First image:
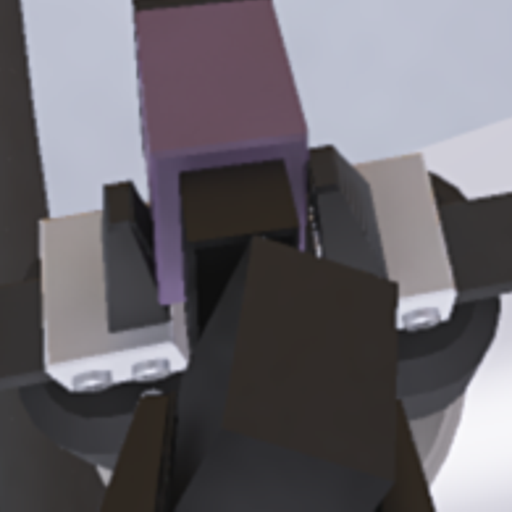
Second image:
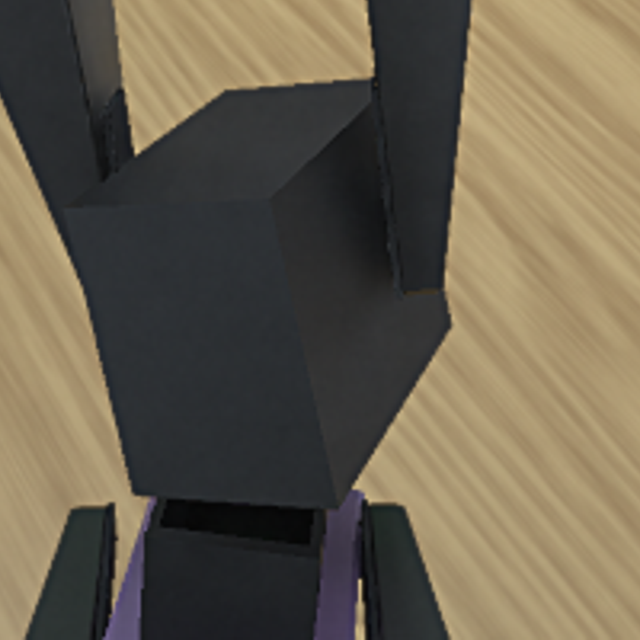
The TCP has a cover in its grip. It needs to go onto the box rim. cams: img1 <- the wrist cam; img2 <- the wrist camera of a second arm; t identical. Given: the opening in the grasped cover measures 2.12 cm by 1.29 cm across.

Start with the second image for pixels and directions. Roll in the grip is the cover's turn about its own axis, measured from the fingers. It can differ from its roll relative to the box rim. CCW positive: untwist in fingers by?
+18.8°
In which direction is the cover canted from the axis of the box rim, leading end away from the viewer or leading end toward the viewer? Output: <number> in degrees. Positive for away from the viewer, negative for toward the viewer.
-3.1
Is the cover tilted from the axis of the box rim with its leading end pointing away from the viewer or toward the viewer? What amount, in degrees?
3.1 degrees toward
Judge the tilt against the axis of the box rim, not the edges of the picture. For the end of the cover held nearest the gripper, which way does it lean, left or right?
left
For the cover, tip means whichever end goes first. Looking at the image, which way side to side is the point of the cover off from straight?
Right
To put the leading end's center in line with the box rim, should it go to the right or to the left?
Left
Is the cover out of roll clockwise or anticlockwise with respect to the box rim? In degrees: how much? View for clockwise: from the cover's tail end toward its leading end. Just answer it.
19.0 degrees clockwise
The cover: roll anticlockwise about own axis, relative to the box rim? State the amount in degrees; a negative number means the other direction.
-19.0
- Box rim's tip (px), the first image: (244, 296)
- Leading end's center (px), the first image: (286, 326)
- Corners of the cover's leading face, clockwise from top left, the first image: (254, 232), (398, 280), (315, 411), (183, 369)
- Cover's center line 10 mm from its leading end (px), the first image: (276, 412)
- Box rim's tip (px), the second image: (250, 459)
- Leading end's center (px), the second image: (305, 407)
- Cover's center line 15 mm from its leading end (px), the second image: (262, 217)
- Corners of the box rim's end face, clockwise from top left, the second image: (194, 378), (337, 395), (319, 559), (144, 536)
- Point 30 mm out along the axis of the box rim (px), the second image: (277, 77)
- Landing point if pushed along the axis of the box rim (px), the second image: (300, 464)
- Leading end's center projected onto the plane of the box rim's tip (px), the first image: (278, 290)
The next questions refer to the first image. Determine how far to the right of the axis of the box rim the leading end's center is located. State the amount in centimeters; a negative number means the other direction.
+0.38
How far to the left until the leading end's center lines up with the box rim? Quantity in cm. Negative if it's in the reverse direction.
+0.38
